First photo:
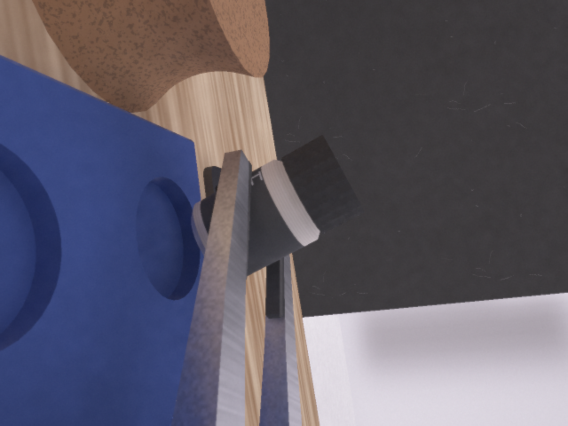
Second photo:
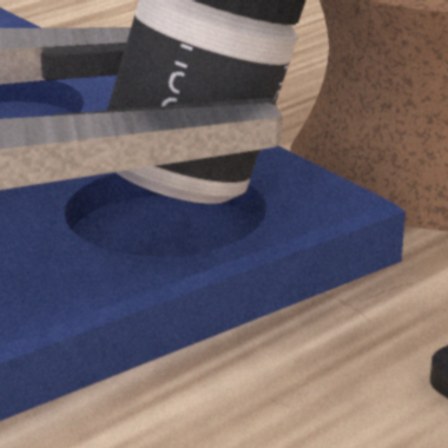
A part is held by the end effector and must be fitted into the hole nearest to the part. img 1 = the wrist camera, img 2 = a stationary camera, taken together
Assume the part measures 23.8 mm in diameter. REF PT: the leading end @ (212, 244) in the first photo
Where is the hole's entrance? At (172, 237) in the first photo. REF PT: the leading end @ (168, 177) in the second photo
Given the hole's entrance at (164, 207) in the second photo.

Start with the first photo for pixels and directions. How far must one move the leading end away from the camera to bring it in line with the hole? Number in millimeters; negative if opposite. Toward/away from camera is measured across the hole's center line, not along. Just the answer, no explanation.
-5.6
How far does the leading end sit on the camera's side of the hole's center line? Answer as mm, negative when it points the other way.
-5.6
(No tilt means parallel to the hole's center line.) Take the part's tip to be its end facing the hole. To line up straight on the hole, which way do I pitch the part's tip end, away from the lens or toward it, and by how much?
Away from the lens, 5°
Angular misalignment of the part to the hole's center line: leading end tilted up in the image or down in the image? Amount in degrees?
19° down
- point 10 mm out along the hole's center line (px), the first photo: (206, 232)
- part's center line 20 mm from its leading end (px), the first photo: (276, 210)
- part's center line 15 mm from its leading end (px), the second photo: (197, 84)
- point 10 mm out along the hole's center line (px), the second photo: (163, 150)
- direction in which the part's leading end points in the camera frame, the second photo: [-0.27, 0.89, 0.36]
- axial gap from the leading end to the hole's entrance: 8.5 mm
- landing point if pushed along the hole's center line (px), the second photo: (169, 226)
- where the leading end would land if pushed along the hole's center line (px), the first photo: (184, 248)
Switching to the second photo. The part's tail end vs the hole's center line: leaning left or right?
right
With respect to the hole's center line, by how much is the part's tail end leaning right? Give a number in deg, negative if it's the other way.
+18
